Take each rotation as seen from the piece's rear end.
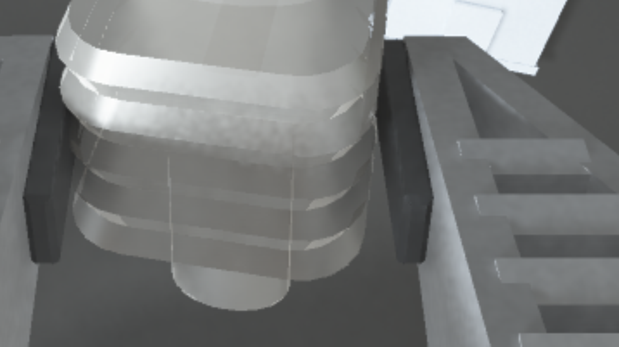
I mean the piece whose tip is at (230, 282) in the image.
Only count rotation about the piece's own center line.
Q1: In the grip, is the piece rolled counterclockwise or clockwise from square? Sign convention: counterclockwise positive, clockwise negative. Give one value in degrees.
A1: -11

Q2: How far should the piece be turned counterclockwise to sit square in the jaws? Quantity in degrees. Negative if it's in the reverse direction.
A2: 11
